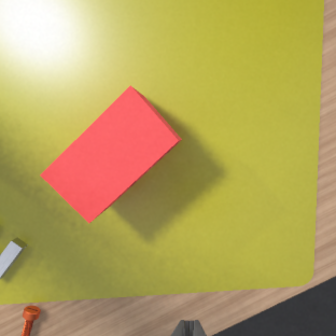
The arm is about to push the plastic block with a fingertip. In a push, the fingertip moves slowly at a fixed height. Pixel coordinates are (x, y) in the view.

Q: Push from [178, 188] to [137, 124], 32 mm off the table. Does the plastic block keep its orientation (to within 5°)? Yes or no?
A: No
